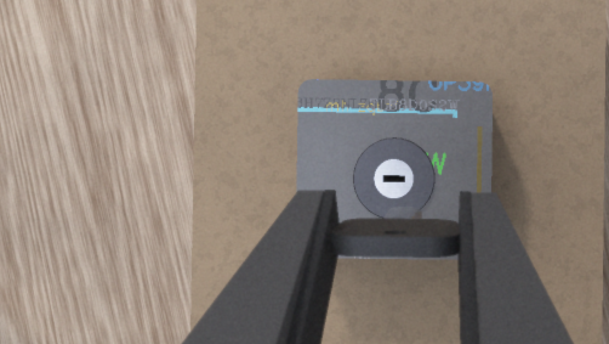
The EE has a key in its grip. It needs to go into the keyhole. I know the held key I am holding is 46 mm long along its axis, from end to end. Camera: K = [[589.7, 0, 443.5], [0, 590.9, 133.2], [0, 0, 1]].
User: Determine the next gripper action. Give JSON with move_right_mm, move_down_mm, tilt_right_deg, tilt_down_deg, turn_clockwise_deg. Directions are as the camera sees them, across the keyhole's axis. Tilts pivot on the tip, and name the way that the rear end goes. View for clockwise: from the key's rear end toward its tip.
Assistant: {"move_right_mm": -8.3, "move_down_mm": -3.2, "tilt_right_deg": 0, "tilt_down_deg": 0, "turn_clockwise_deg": 0}
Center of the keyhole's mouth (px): (393, 178)
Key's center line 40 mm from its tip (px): (396, 240)
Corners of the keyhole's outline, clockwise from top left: (382, 175), (405, 175), (405, 182), (382, 182)
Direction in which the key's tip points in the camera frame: [-0.01, 0.01, 1.00]
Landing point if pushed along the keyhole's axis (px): (417, 187)
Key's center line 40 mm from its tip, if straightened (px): (395, 240)
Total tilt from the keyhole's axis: 0 deg
